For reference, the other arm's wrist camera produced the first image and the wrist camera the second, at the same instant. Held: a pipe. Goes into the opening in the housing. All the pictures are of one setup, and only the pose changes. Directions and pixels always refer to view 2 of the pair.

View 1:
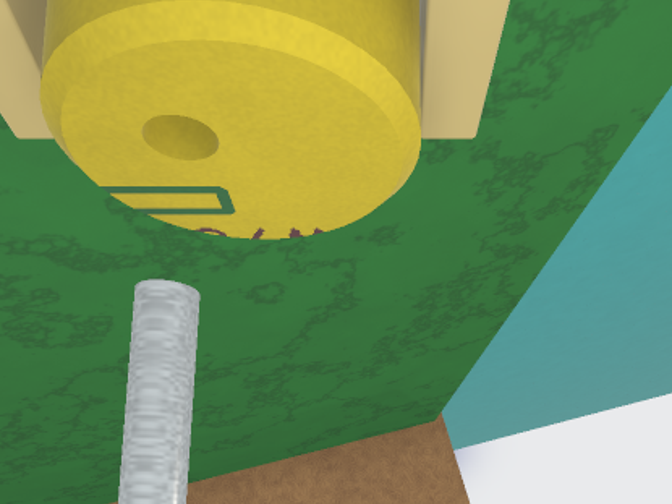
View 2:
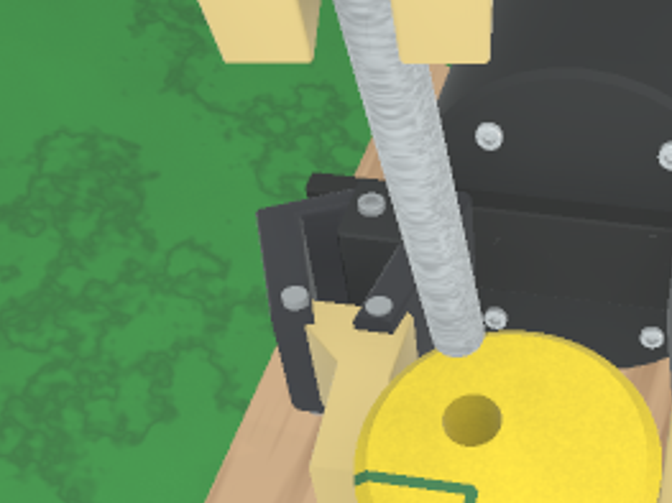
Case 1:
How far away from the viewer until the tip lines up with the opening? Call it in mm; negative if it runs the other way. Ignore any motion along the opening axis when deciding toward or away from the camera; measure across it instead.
-1.4

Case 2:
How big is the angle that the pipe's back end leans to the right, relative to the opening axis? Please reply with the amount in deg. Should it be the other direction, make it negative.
-2

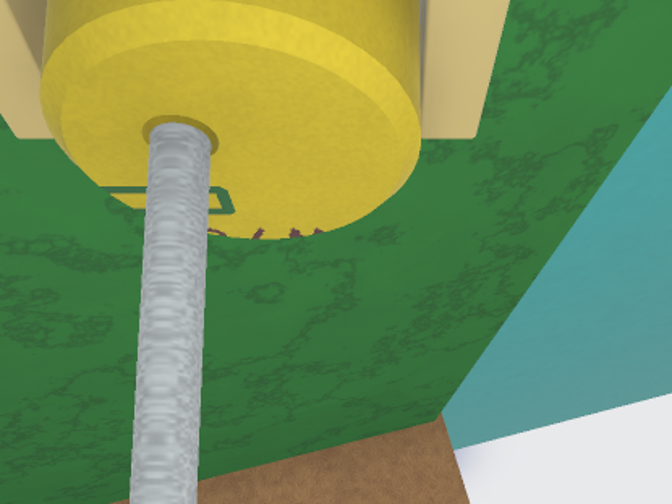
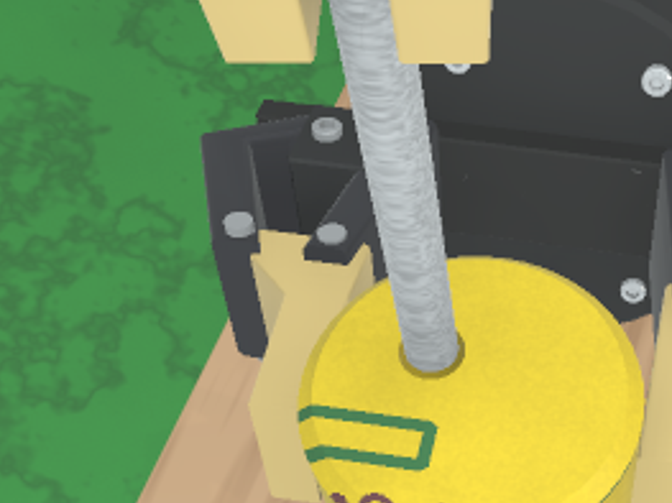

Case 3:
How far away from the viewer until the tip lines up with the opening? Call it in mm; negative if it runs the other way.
0.0

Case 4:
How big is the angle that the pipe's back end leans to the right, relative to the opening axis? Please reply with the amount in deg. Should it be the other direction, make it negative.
0

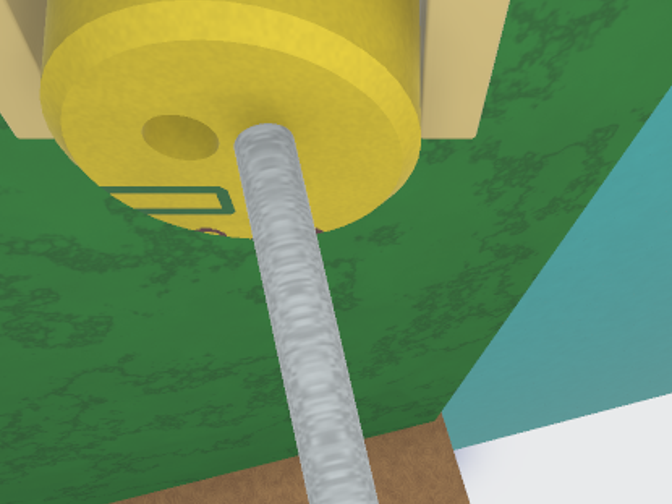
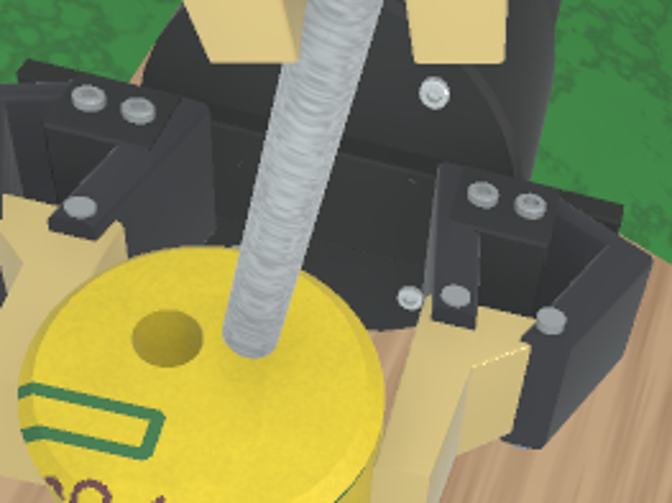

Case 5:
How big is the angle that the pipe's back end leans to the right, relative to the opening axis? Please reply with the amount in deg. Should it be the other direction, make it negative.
13
